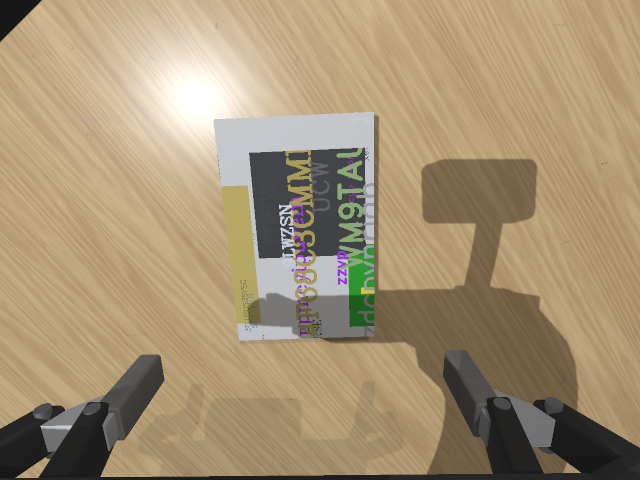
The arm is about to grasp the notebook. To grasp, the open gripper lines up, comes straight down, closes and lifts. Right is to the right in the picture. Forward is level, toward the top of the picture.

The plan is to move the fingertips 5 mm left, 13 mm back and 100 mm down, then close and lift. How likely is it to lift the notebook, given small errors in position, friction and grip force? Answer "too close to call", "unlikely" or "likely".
likely

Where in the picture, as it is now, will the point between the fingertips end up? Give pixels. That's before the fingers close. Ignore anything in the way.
(303, 291)

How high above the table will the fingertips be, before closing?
5 mm

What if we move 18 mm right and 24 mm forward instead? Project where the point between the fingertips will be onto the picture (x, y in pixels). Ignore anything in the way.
(351, 309)

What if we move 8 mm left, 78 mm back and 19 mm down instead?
(291, 478)

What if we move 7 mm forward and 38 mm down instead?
(306, 305)

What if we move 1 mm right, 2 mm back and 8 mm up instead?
(304, 385)

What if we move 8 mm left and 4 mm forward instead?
(281, 356)

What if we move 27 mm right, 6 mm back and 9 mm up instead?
(374, 395)

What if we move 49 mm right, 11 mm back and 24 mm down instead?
(412, 355)

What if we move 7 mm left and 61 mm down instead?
(296, 298)
